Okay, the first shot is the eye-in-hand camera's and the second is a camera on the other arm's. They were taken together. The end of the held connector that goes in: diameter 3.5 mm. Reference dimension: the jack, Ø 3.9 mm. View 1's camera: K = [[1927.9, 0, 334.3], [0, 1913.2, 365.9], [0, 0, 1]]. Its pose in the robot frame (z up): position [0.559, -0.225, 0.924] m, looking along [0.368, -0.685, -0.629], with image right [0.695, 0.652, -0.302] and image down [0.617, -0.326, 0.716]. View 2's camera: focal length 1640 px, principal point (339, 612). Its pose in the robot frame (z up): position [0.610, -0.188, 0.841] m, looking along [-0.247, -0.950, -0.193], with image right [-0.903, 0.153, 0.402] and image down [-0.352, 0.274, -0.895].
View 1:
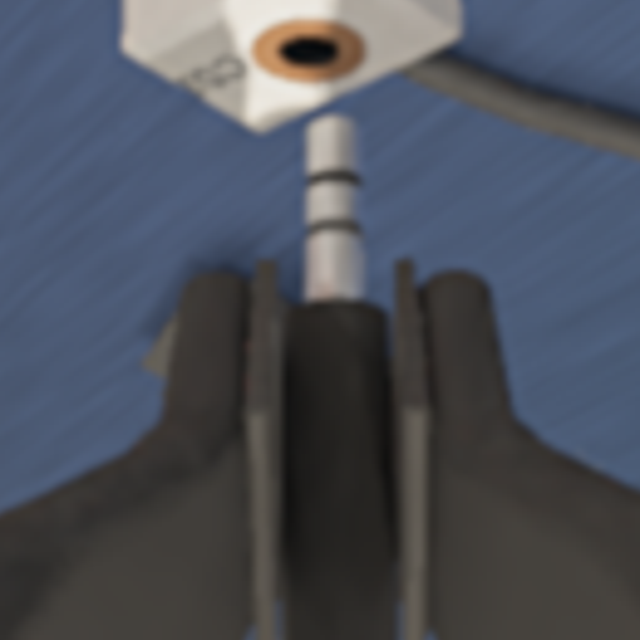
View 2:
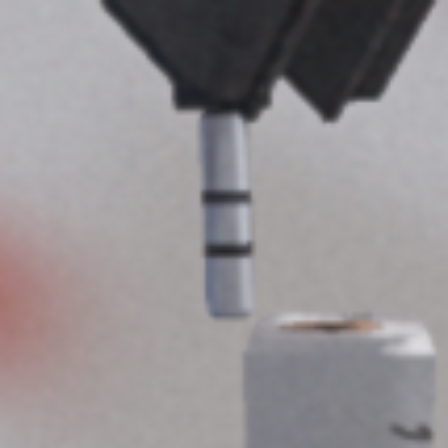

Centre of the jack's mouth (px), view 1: (308, 51)
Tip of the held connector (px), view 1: (333, 124)
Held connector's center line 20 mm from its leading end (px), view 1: (337, 409)
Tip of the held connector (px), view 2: (231, 317)
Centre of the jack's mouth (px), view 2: (331, 326)
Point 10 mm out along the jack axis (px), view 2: (331, 174)
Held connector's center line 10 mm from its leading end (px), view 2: (225, 170)
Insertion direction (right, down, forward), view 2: [0.00, 0.96, 0.28]
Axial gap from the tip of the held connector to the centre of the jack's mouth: 0.0002 m
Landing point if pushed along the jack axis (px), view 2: (231, 320)
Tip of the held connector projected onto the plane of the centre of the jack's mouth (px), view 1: (333, 122)
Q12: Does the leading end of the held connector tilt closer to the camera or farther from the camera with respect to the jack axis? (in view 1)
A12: Closer
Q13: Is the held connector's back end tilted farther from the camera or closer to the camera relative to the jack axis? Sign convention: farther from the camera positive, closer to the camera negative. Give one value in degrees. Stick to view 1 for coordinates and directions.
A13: 2
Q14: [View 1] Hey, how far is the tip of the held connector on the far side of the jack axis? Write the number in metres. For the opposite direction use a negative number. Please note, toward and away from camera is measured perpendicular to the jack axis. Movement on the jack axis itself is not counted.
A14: 0.0081
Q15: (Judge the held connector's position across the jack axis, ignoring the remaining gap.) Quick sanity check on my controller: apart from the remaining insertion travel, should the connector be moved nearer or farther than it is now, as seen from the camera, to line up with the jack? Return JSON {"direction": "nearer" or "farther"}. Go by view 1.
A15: {"direction": "nearer"}
